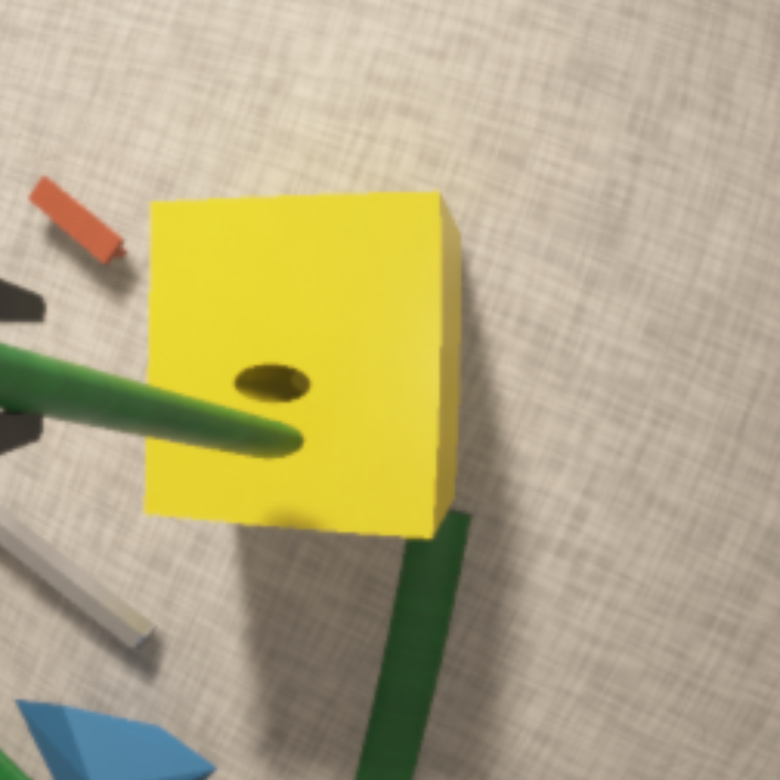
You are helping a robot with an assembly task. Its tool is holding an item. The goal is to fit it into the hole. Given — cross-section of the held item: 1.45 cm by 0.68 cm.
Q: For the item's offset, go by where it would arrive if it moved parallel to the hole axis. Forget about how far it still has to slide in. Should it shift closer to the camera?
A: No
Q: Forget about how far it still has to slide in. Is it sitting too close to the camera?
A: Yes
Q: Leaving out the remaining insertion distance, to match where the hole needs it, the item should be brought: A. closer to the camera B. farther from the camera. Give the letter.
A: B
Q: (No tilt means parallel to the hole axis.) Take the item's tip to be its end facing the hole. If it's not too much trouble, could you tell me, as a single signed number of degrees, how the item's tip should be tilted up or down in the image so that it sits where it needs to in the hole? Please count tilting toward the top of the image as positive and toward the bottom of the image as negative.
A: +11°
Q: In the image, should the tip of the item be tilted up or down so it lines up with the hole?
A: up
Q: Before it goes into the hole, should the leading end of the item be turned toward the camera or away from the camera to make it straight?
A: away
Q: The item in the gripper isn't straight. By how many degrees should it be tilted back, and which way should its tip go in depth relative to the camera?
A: 7°, tip away from the camera
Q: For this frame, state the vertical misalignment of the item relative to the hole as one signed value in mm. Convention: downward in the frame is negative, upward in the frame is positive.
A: -9.6 mm
